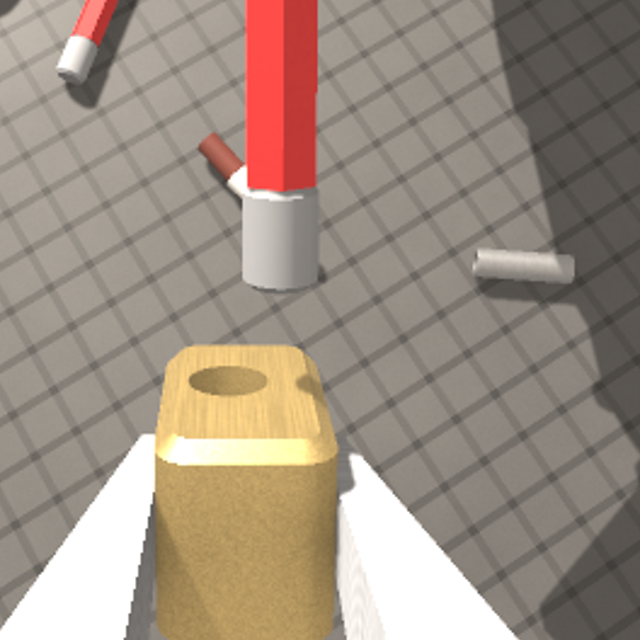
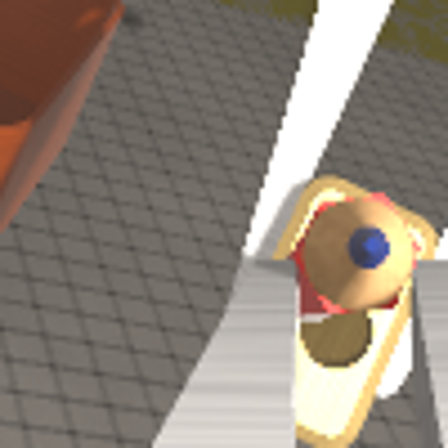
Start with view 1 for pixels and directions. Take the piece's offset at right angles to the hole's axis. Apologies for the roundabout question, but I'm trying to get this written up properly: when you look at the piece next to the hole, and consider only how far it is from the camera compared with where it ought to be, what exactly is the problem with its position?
It's too close to the camera
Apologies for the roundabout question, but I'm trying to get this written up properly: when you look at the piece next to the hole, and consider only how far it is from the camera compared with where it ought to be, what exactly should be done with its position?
Move it farther from the camera
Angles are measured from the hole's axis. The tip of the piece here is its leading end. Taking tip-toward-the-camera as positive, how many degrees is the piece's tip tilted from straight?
-2 degrees
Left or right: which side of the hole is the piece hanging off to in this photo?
right
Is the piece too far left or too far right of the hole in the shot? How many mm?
Right, 6.7 mm
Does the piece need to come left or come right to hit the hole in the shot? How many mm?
Left, 6.7 mm
